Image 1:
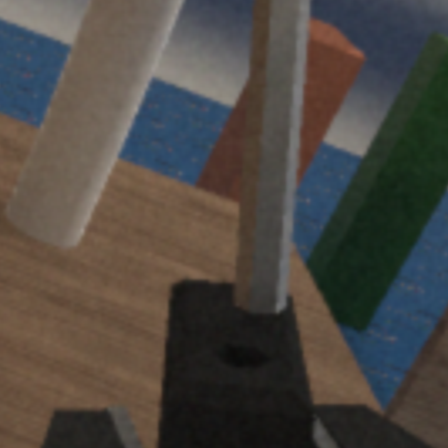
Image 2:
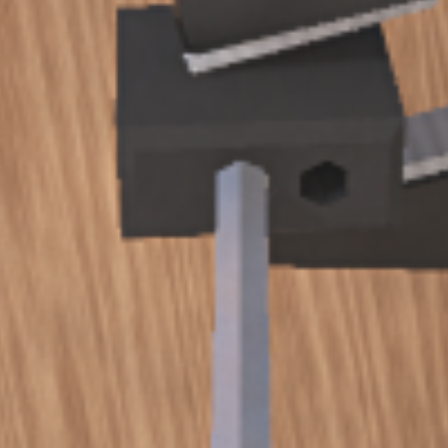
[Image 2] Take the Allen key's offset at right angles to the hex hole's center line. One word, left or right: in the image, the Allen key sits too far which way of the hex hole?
left
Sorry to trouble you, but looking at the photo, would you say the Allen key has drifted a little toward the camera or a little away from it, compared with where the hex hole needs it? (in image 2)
toward
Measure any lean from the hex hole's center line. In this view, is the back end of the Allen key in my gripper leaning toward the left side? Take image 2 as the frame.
Yes
